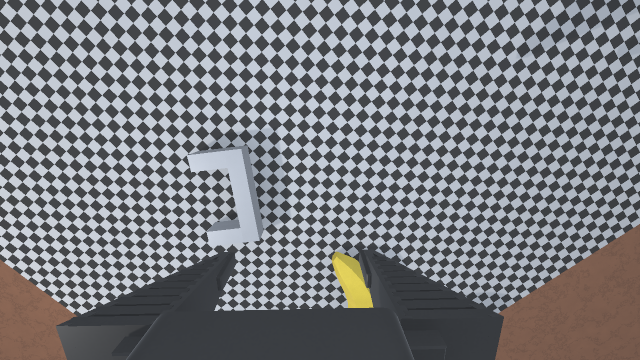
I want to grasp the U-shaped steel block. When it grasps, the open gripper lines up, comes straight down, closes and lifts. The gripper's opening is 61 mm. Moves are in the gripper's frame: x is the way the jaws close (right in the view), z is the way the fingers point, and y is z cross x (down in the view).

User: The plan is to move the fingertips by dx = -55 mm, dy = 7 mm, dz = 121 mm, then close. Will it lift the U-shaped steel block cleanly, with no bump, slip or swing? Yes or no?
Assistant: Yes

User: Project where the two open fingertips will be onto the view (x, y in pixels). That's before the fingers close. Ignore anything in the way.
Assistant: [214, 194] and [279, 193]

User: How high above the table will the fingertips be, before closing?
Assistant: 13 mm
